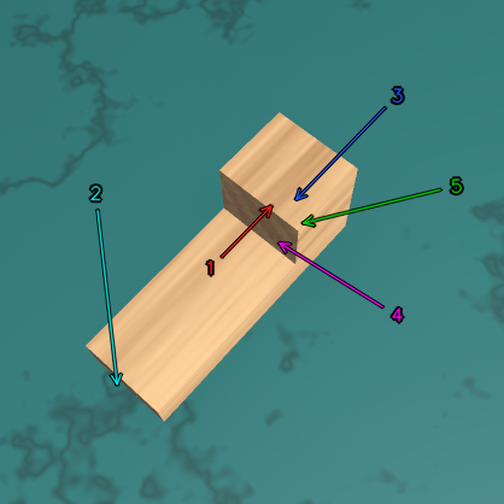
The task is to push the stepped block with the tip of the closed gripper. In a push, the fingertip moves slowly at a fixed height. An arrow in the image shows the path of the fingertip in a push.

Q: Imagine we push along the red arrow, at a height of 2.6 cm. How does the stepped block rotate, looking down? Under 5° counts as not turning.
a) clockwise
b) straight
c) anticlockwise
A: b
